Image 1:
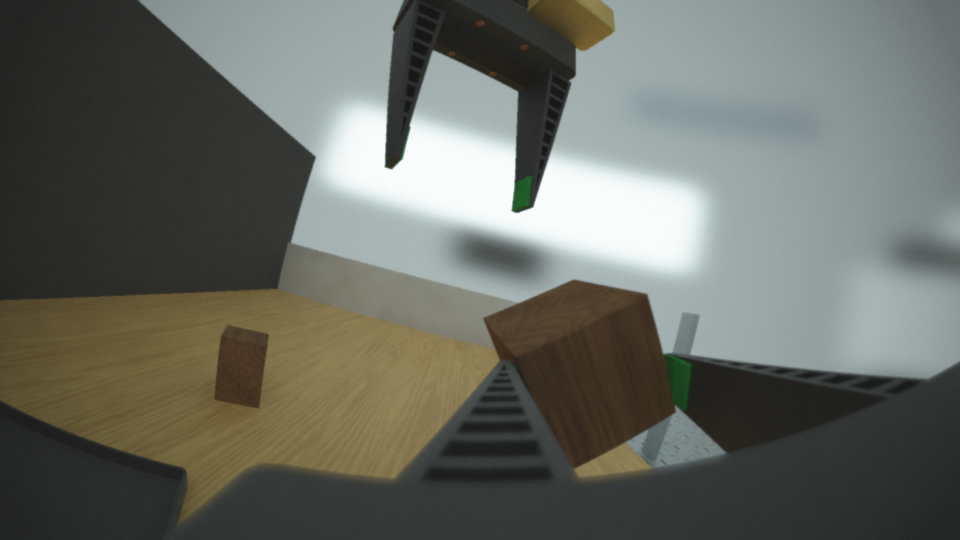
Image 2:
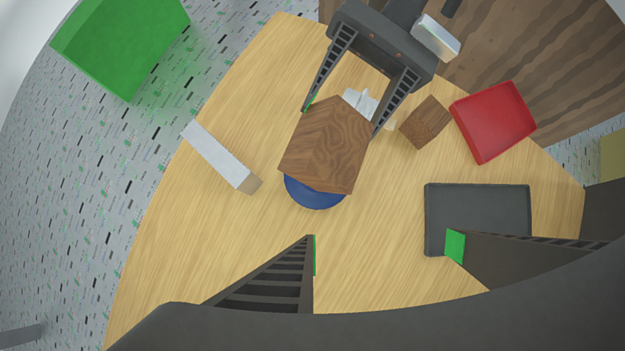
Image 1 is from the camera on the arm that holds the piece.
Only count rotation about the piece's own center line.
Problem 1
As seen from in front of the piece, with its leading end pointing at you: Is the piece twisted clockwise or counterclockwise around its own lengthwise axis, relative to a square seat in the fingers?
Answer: clockwise
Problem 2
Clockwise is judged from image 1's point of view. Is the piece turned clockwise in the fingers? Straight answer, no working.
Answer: no
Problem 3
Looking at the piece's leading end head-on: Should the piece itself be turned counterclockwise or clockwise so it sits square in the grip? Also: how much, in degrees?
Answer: counterclockwise, 21 degrees
